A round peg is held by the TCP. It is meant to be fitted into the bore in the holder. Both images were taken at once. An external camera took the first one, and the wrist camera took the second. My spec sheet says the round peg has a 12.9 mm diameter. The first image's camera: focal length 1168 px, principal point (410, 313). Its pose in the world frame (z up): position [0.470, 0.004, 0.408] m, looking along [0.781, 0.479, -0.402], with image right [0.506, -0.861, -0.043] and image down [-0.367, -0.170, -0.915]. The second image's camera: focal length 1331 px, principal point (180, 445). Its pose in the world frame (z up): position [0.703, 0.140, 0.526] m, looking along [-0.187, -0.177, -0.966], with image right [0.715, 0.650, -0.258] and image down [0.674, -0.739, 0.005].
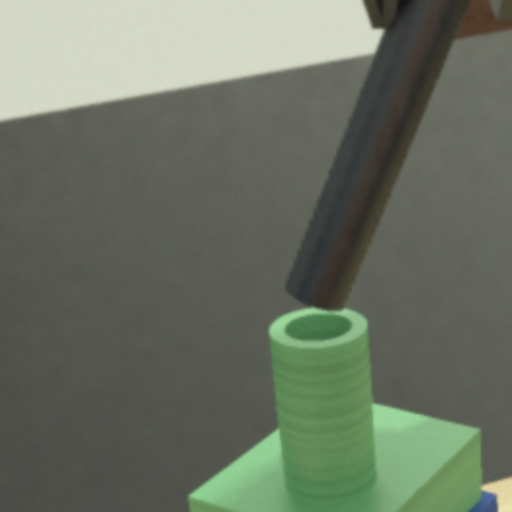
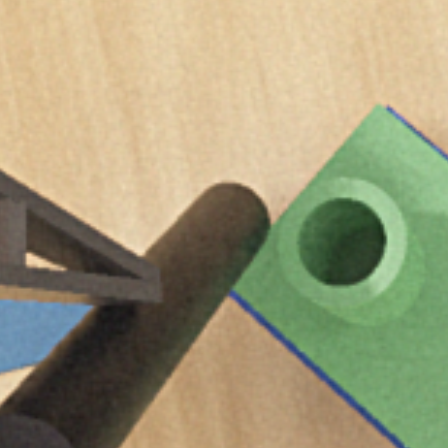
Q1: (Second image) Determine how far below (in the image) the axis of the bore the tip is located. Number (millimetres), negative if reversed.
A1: -1.9

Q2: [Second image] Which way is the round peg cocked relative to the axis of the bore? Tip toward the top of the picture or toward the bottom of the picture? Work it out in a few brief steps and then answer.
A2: Tip at (230, 221)
50 mm back along its center line: (140, 331)
If it were straight, that would be at (141, 158)
The difference has a component of 167.6 px toward the bottom of the picture
At about 7.99 px/mm, that's 167.6 / 7.99 = 21.0 mm
Its rear end leans asin(21.0 / 50) = 25° that way, so its tip points toward the top of the picture
=> up

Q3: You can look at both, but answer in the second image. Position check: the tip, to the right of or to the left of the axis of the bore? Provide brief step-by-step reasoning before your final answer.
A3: Tip at (230, 221), bore at (341, 242)
Gap along the axis ≈ 13.9 mm
Pushed straight in, it lands at (248, 234)
Its miss has a component of 92.9 px to the left
Scale that way ≈ 5.88 px/mm
Offset = 92.9 / 5.88 = 15.8 mm
=> left
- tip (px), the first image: (314, 296)
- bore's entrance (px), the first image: (318, 326)
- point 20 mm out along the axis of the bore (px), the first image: (311, 240)
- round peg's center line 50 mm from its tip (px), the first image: (407, 63)
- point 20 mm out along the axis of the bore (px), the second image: (323, 223)
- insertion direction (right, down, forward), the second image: [0.26, -0.01, 0.97]
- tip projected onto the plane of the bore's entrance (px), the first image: (319, 358)
